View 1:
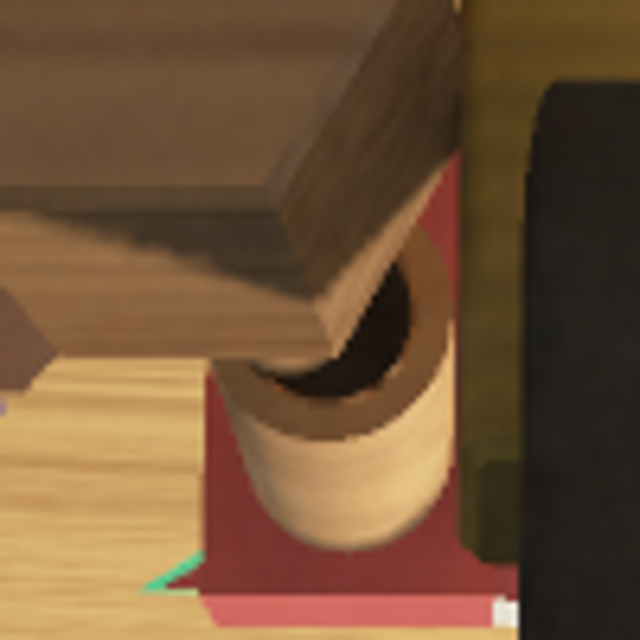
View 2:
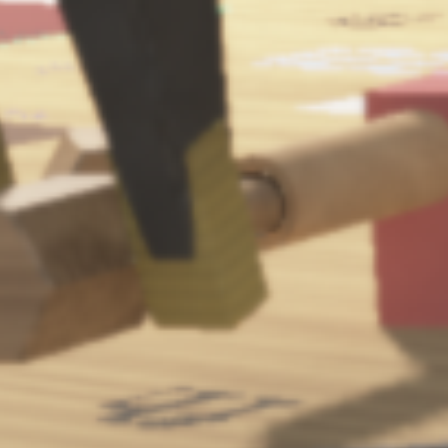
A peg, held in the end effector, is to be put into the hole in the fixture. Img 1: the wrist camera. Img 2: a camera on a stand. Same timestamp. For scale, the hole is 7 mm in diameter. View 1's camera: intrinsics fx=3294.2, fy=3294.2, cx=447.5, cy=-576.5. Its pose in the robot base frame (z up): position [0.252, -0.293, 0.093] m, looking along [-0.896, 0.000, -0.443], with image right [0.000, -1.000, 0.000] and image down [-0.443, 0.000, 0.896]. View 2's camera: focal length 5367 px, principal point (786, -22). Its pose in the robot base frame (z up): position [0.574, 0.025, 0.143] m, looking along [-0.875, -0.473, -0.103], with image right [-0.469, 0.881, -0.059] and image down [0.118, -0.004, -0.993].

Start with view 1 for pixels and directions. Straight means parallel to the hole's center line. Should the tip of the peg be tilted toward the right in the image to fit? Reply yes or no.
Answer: no
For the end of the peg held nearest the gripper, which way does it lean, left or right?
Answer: left
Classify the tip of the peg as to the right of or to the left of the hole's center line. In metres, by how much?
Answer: 0.0015 m left
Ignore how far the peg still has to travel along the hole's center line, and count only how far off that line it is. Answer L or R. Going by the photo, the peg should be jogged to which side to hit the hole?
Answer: R
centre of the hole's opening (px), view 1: (327, 311)
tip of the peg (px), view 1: (289, 305)
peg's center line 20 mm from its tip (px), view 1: (240, 194)
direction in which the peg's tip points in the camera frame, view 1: [0.04, 0.44, 0.90]
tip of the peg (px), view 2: (259, 205)
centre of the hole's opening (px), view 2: (255, 203)
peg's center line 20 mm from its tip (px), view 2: (156, 235)
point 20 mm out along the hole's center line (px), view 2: (145, 234)
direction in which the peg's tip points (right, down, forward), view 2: [0.43, -0.11, 0.90]
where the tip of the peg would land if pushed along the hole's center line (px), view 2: (267, 203)
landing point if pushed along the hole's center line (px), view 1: (291, 313)
